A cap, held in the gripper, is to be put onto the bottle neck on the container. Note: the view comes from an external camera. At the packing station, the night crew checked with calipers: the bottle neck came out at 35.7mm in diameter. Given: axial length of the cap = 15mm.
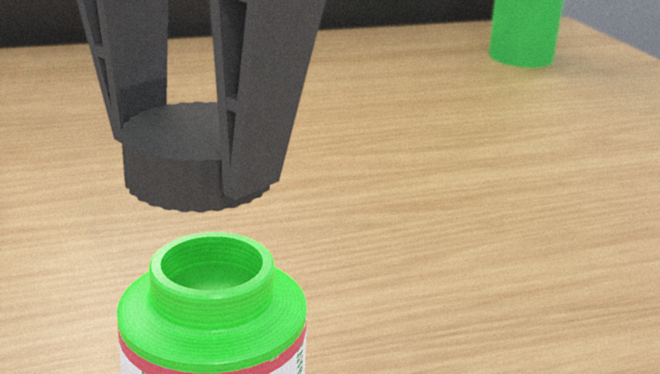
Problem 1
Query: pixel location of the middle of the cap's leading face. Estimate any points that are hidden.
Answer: [200, 177]
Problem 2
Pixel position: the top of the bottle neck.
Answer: [212, 261]
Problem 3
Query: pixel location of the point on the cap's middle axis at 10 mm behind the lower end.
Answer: [199, 144]
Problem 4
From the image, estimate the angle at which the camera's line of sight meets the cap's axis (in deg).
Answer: 64 degrees
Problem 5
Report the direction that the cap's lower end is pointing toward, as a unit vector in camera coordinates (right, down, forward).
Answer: [-0.04, 0.89, 0.45]
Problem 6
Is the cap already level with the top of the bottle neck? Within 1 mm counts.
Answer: No
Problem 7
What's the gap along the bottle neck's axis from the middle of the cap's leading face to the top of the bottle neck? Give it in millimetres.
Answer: 25 mm
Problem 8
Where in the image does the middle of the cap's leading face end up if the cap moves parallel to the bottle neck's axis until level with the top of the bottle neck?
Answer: [202, 254]
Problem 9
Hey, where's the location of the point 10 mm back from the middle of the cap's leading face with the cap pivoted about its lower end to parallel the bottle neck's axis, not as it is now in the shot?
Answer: [199, 144]
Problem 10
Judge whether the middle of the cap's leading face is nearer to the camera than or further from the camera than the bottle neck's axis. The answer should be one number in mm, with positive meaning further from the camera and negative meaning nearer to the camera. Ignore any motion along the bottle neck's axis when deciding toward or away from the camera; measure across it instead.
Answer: 4
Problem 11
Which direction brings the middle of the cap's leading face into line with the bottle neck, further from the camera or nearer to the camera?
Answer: Nearer
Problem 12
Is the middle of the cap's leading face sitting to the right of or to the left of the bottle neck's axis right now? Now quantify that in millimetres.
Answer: Left, 3 mm
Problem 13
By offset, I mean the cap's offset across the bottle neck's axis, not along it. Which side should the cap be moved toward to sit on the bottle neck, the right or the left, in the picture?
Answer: right
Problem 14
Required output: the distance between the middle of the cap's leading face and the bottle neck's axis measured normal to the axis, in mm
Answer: 5 mm
